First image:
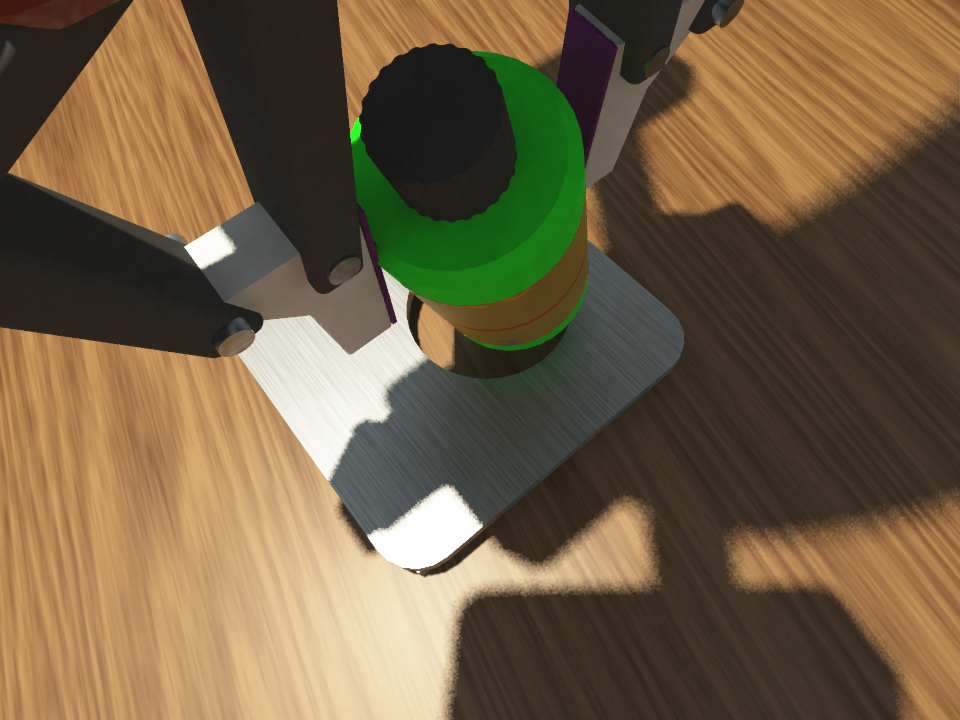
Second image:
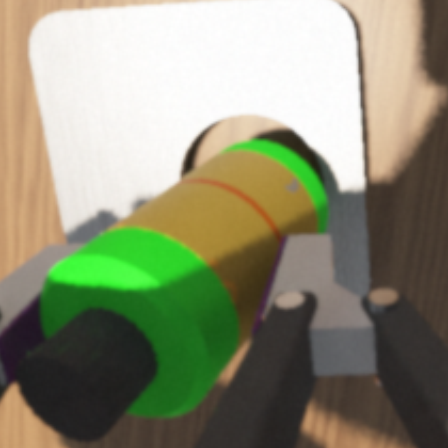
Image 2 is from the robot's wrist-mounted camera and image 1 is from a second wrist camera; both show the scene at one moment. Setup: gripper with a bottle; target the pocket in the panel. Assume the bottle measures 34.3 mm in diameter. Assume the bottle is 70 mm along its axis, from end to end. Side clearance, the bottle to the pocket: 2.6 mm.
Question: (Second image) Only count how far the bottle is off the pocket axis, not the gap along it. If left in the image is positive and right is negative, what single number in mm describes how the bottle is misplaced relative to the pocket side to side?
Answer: -6 mm
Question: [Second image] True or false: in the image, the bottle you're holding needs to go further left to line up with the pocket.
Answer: True
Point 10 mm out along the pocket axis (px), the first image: (485, 280)
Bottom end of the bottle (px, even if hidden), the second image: (269, 199)
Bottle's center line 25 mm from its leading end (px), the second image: (218, 248)
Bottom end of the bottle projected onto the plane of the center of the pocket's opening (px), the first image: (512, 294)
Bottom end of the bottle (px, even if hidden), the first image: (512, 277)
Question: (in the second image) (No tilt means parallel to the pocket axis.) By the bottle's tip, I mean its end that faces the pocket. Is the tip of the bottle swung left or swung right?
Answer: It's swung right.
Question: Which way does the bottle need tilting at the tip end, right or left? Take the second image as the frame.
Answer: Left
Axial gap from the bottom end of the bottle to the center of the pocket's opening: 7 mm
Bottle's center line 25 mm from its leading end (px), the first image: (494, 242)
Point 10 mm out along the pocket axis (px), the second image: (242, 195)
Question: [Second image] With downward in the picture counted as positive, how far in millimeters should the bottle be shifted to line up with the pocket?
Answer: -2 mm
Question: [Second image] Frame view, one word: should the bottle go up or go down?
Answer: up
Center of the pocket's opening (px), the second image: (251, 185)
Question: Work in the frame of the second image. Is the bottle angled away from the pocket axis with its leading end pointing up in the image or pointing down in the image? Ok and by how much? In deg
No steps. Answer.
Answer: 10° up
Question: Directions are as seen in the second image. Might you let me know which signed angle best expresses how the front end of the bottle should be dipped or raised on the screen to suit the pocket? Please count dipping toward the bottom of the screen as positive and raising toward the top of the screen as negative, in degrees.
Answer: +10°
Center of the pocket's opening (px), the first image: (488, 303)
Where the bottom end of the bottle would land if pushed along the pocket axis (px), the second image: (274, 191)
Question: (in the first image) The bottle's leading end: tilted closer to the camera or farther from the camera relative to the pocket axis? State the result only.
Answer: Farther
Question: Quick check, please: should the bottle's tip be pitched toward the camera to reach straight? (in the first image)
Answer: Yes
